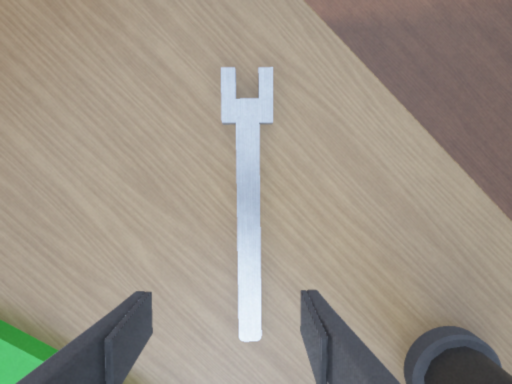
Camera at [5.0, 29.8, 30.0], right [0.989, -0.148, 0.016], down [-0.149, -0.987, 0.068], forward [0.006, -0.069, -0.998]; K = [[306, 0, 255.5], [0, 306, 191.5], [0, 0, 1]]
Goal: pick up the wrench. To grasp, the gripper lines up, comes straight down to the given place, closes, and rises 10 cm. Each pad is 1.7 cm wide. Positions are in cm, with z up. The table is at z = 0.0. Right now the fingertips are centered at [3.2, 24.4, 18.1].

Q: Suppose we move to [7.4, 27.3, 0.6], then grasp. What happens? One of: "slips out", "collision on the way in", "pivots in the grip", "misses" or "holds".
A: collision on the way in
